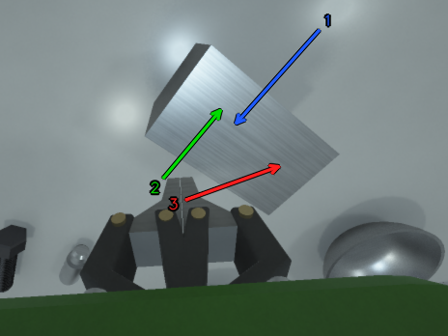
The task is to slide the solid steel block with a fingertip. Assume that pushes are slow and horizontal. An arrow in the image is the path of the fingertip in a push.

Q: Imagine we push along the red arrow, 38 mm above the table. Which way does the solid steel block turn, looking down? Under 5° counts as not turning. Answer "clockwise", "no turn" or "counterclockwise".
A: counterclockwise
